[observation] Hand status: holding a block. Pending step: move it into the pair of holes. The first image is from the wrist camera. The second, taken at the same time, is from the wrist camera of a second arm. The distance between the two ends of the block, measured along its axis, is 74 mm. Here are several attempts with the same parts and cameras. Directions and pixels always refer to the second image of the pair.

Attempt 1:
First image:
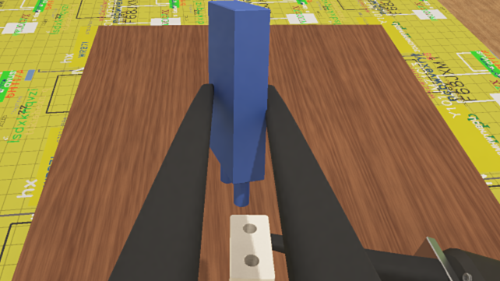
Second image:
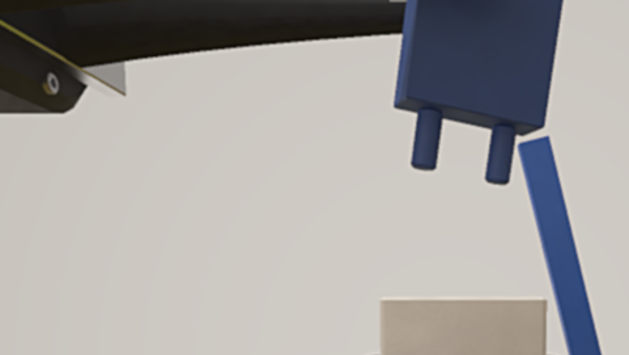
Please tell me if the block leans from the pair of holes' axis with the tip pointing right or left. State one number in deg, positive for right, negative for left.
-8

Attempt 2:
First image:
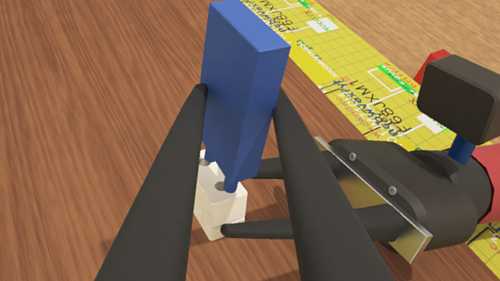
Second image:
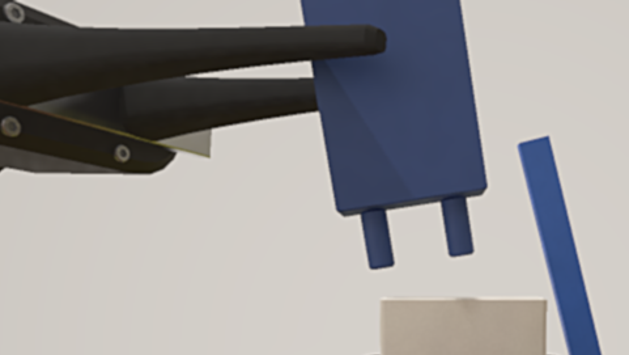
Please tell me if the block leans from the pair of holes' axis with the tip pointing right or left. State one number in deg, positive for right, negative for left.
+9

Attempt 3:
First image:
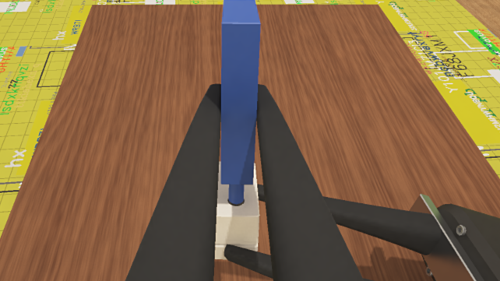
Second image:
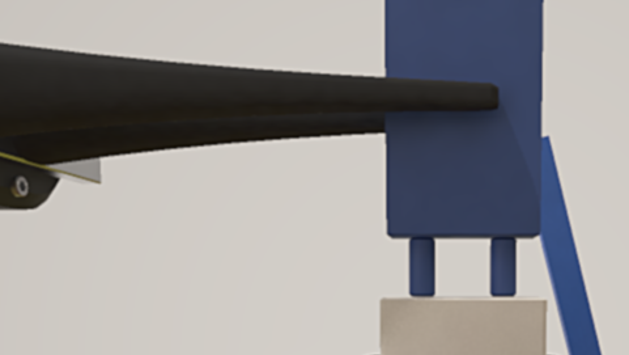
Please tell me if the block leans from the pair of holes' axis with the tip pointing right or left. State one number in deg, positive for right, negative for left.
0

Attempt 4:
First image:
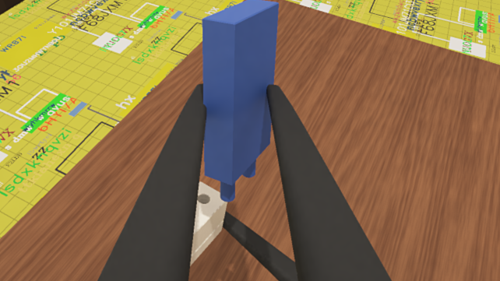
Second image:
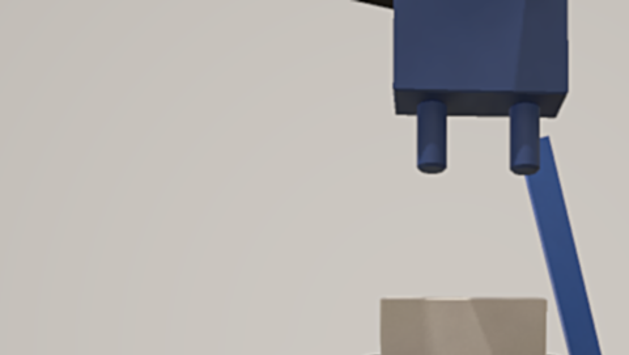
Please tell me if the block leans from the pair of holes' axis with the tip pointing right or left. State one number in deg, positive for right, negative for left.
0
